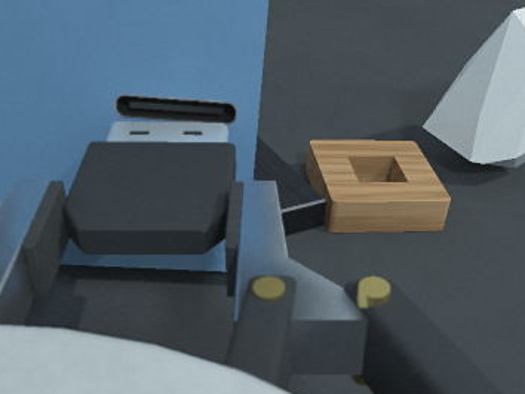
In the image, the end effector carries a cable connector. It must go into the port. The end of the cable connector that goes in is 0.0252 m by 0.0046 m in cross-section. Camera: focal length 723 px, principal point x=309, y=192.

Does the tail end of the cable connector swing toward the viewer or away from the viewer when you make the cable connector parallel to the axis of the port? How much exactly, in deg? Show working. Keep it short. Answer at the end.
If it were straight, the cable connector would be seen about 29° from end-on
It's seen about 31° from end-on
Its tail end leans 31 - 29 = 2° away from the viewer, so its tip points toward the viewer
So: toward, 2°
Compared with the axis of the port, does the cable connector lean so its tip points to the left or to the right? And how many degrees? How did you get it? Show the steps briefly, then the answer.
Tip at x=169, y=130
30 mm back along its center line: x=150, y=213
If it were straight, that would be at x=155, y=208
The difference has a component of 4.3 px to the left
At about 5.6 px/mm, that's 4.3 / 5.6 = 0.8 mm
Its tail end leans asin(0.8 / 30) = 2° that way, so its tip points to the right
So: right, 2°
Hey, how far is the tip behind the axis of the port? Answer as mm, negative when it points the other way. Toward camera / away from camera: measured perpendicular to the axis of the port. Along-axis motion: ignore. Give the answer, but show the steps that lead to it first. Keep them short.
Tip at x=169, y=130, port at x=176, y=109
Gap along the axis ≈ 1.9 mm
Pushed straight in, it lands at x=170, y=126
Its miss has a component of 18.1 px away from the viewer
Scale that way ≈ 4.07 px/mm
Offset = 18.1 / 4.07 = 4.4 mm
So: 4.4
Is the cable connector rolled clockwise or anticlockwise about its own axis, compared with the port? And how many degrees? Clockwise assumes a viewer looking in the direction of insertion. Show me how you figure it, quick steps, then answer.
Across its tip, its midline runs from x=111, y=130 to x=228, y=131
Matched to the port, that would run from x=110, y=126 to x=227, y=135
So it's rolled about 5° anticlockwise
So: anticlockwise, 5°
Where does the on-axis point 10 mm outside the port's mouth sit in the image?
x=172, y=131
